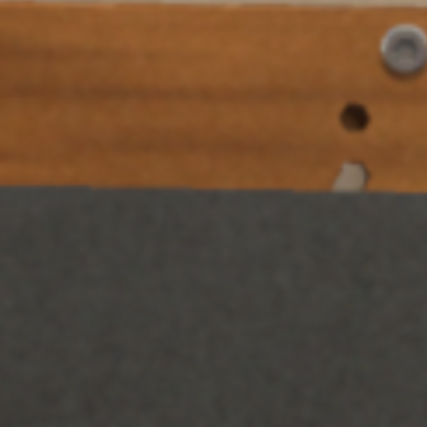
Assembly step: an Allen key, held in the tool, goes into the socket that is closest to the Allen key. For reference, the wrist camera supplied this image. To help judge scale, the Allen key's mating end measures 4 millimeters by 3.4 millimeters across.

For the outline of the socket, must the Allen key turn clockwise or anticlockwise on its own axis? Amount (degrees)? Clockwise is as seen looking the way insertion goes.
Can't tell exactly from this view: probably between 12° clockwise and 19° anticlockwise. A closer look or another angle would help.

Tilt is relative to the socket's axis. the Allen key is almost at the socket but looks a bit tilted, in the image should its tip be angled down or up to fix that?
its tip should be angled up.

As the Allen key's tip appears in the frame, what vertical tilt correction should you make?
Tip tilted up
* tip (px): (352, 175)
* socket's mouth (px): (354, 176)
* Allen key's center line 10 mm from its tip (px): (349, 183)
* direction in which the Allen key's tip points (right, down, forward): [0.00, -0.14, 0.99]

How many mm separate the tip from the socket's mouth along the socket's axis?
Can't tell exactly when looking along the axis: about 0 to 11 mm. A look from the side would help.
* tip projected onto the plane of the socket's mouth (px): (352, 175)
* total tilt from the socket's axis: 3°
